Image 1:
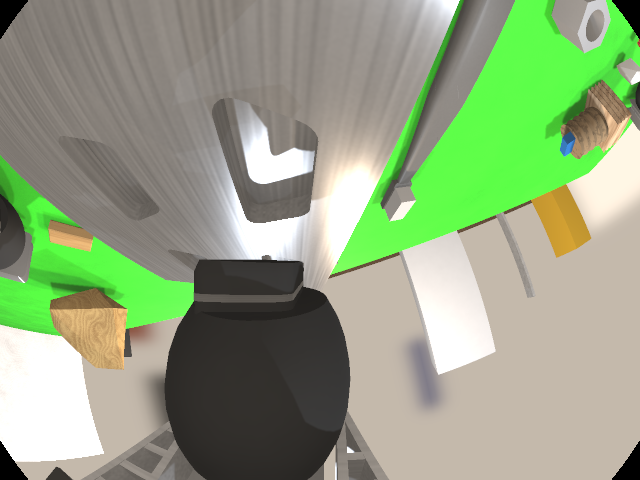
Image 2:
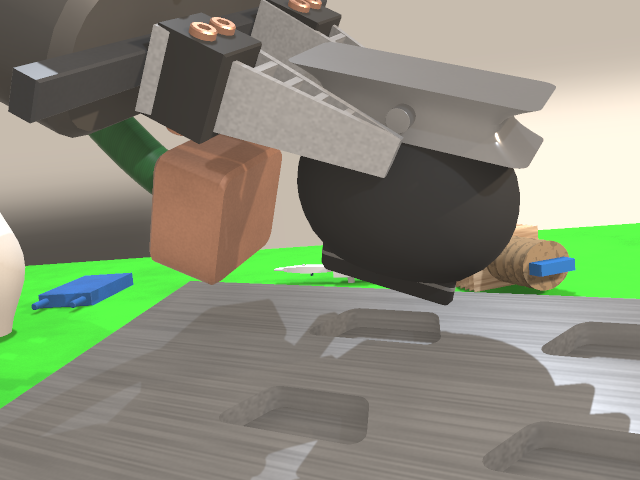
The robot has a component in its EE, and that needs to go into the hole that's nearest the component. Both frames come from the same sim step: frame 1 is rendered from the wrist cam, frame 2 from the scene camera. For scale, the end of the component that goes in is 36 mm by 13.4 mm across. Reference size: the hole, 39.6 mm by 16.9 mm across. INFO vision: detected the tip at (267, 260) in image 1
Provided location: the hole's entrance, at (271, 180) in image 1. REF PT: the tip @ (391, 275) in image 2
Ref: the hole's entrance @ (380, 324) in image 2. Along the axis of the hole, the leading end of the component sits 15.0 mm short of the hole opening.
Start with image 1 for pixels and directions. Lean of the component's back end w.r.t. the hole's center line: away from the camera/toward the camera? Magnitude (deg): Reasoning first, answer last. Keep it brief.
If it were straight, the component would be seen about 72° from end-on
It's seen about 91° from end-on
Its back end leans 91 - 72 = 19° away from the camera, so its tip points toward the camera
Final answer: 19° away
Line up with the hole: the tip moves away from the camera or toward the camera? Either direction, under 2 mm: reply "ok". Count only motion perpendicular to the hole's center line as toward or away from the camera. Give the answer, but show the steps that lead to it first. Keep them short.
Image 1: tip at (267, 260), hole at (271, 180)
Image 2: tip at (391, 275), hole at (380, 324)
Let g be the gap along the axis, d the offset away from image 1's camera, and s the offset to the right in image 1
s ≈ 0.9 mm
In image 1 it looks 15.8 mm out along the axis: 0.79 g + 0.61 d - 0.01 s = 15.8
In image 2 it looks 11.9 mm out along the axis: 0.9 g - 0.29 d + 0.34 s = 11.9
Solving: g = 15.0 mm, d = 6.5 mm
Final answer: Toward
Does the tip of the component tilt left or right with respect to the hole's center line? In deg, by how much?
3° left
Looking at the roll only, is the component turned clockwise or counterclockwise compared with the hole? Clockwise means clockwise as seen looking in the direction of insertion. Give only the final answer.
Counterclockwise
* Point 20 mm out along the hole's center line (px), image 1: (260, 276)
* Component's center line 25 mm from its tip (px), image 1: (267, 375)
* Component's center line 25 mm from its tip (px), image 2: (404, 189)
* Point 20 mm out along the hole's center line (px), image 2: (366, 258)
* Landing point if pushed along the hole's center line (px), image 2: (401, 326)
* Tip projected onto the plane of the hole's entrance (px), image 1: (273, 197)
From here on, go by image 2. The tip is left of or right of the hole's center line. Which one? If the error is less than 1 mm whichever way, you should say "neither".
Right
